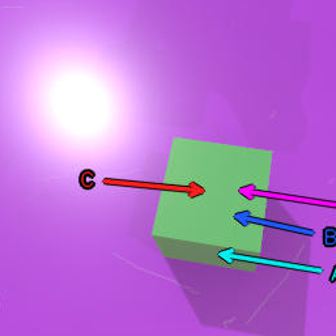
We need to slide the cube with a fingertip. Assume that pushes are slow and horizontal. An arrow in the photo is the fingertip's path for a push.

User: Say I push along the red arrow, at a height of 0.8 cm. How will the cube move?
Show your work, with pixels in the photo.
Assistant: The push goes from (105, 181) to (201, 190).
In the photo, it goes mostly right.
The center of mass is at (215, 206). Projected to the push's height, it's at (215, 215).
The push's line passes above the center of mass.
Pushing right, above the center of mass, turns it clockwise.
Answer: It slides, and turns clockwise by about 25° (seen from above).
